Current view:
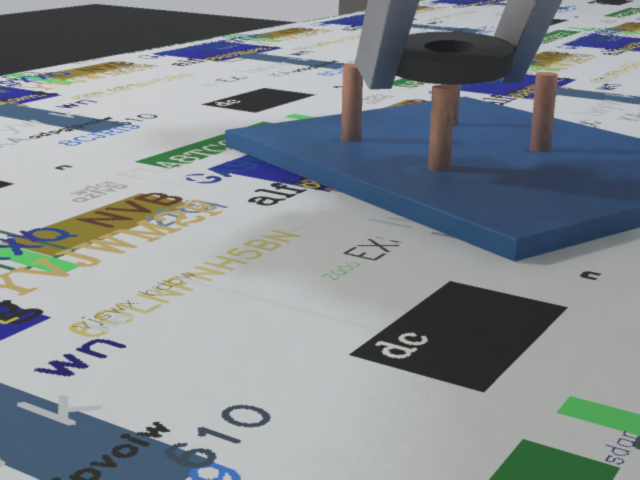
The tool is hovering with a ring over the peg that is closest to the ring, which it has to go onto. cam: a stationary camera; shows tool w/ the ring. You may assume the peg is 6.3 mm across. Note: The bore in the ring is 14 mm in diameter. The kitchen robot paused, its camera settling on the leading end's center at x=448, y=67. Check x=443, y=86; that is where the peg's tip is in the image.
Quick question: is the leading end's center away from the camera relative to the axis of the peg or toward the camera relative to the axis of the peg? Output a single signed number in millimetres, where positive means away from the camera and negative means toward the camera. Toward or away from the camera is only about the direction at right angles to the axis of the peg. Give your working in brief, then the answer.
Leading end at x=448, y=67, peg at x=443, y=86
Gap along the axis ≈ 5.4 mm
Pushed straight on, it lands at x=447, y=87
Its miss has a component of 0.1 px away from the camera
Scale that way ≈ 0.66 px/mm
Offset = 0.1 / 0.66 = 0.2 mm
Final answer: 0.2

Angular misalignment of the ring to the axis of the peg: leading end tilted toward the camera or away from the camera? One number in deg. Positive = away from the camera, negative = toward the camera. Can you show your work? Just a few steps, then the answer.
If it were straight, the ring would be seen about 81° from end-on
It's seen about 75° from end-on
Its tail end leans 81 - 75 = 6° toward the camera, so its leading end points away from the camera
Final answer: 6
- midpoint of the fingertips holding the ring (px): x=440, y=72
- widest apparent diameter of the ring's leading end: 126 px
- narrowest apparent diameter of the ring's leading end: 33 px
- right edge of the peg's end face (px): x=455, y=87
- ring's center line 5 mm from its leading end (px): x=449, y=49
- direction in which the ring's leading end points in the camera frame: [0.01, 0.90, 0.43]
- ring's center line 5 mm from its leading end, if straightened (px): x=449, y=48
